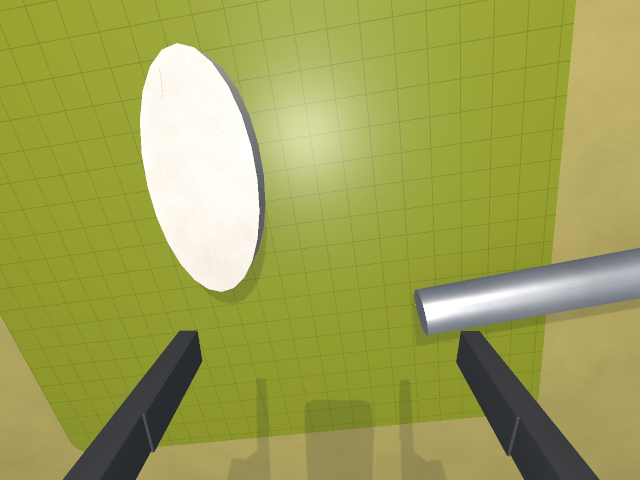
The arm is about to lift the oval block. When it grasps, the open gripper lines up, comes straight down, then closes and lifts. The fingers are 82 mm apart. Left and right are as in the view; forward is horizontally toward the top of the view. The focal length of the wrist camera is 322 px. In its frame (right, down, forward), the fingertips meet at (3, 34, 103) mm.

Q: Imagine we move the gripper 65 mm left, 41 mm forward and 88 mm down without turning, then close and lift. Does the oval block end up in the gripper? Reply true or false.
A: true

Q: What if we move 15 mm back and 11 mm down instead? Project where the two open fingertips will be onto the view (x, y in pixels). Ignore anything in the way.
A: (216, 361) and (440, 362)

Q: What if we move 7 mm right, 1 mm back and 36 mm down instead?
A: (249, 293) and (443, 293)
